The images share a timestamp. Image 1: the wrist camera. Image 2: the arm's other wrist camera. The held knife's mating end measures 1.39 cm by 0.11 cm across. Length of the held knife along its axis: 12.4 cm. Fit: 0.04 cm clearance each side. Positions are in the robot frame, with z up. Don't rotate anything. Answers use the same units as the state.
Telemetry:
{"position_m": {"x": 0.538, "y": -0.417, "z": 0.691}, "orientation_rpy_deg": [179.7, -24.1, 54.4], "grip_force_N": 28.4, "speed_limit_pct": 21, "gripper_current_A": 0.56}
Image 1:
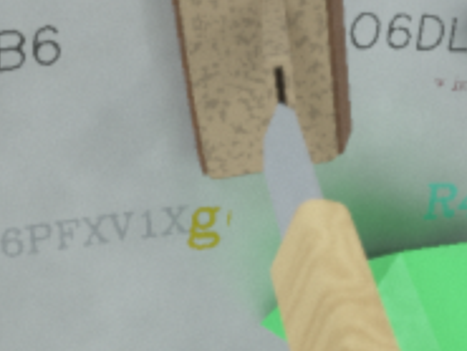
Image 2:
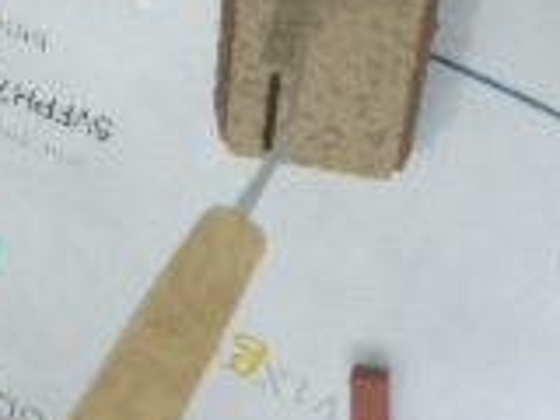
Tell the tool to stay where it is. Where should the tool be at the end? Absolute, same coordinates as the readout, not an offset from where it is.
{"x": 0.538, "y": -0.417, "z": 0.691}
